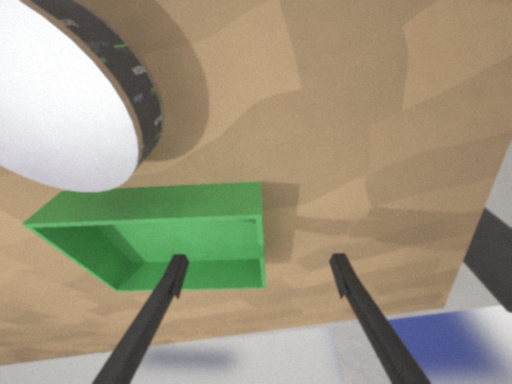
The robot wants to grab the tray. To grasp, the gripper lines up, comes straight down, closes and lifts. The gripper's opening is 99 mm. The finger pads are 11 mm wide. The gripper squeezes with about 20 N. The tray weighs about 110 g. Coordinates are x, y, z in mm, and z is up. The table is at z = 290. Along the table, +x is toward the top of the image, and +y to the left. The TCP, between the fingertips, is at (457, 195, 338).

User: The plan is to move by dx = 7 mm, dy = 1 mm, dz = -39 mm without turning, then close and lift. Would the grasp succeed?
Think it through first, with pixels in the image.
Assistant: Open fingertips: (198, 209) and (317, 208)
Their height above the table: 9 mm
Way in: clear.
The fingers overlap it by 26 mm from their tips.
Width at the pads: 3 mm
Once gripped, the pads press on it head-on.
Weight: about 110 g
Center of mass: (178, 240), 88 mm horizontally from the middle of where it's gripped
The pads can hold that.
Answer: Yes

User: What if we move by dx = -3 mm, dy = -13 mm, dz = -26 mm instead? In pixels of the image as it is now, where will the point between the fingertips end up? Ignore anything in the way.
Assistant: (274, 230)

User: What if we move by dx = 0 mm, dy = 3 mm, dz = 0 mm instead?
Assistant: (255, 257)

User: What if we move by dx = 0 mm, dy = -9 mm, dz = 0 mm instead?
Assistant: (272, 257)

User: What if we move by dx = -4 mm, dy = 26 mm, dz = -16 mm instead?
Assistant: (224, 241)

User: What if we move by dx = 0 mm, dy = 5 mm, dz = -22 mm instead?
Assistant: (251, 231)

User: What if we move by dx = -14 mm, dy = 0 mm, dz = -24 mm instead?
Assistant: (258, 240)

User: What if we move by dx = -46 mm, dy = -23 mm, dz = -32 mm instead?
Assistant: (281, 251)

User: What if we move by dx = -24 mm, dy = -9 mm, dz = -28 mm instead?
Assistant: (268, 243)
